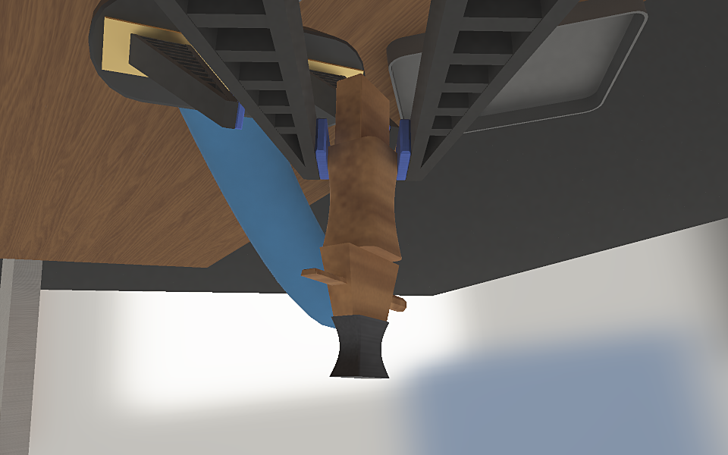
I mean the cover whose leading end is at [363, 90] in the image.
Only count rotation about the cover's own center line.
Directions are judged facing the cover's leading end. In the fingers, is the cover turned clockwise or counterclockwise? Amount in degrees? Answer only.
clockwise, 31 degrees
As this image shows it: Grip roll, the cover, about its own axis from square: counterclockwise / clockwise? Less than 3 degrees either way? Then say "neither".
counterclockwise
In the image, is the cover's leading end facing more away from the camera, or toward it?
away
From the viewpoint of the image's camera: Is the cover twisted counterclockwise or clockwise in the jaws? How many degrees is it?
counterclockwise, 31 degrees
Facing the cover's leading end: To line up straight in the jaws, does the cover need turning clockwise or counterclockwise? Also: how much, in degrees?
counterclockwise, 31 degrees
